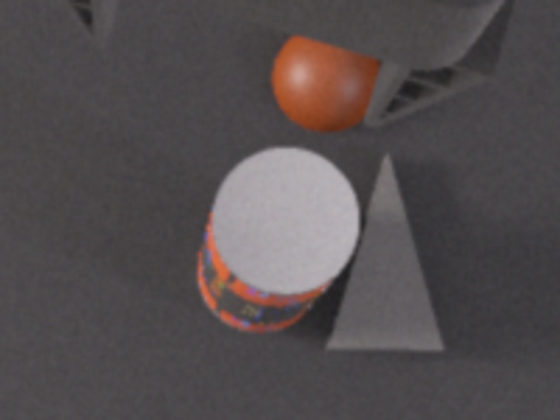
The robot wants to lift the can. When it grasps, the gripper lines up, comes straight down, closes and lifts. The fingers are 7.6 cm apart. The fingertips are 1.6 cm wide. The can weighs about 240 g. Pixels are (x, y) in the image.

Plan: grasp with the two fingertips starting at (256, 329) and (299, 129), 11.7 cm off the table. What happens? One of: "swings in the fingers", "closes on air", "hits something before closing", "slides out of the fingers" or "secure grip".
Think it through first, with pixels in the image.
Way in: clear.
The fingers overlap it by 1.7 cm from their tips.
Width at the pads: 5.2 cm
Once gripped, the pads press on it head-on.
Weight: about 240 g
Center of mass: (271, 248), 0.1 cm horizontally from the middle of where it's gripped
The pads can hold that.
Answer: secure grip
